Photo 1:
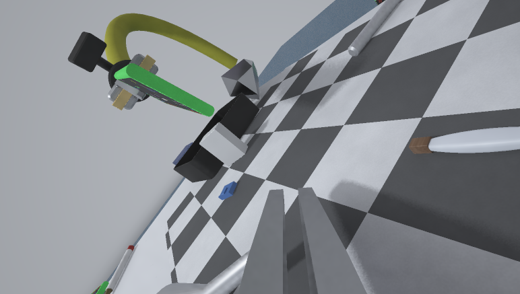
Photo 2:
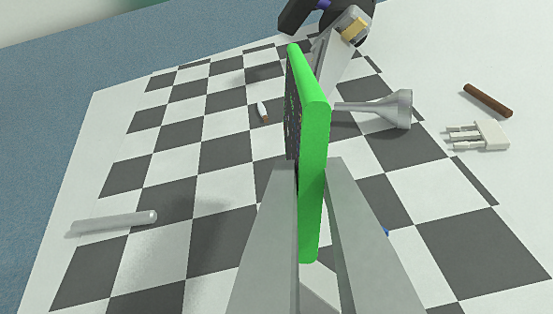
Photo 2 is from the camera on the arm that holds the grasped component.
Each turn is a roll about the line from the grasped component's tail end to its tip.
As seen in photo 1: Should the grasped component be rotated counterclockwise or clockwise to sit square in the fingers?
clockwise
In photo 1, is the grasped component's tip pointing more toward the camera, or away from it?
toward
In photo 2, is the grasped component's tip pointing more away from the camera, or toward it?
away
